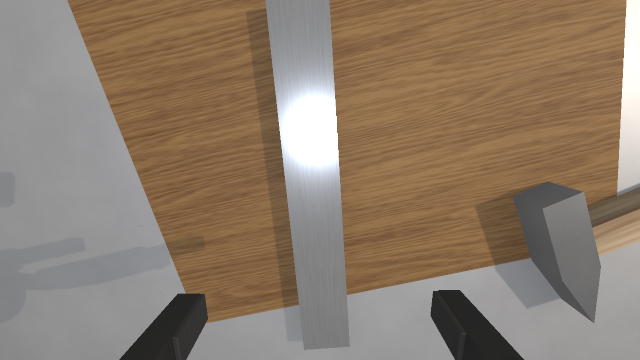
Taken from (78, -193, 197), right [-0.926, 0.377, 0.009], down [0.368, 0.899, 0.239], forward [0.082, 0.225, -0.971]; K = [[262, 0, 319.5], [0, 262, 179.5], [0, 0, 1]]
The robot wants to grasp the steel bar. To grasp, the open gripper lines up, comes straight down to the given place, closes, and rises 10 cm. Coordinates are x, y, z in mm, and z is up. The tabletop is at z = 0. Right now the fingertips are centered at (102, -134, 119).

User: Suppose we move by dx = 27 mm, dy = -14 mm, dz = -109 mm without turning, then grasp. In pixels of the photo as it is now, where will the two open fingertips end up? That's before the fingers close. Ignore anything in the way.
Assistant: (226, 200) and (330, 199)

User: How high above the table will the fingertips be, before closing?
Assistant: 10 mm

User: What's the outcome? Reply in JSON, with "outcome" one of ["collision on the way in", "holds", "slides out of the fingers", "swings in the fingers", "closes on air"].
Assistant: {"outcome": "collision on the way in"}
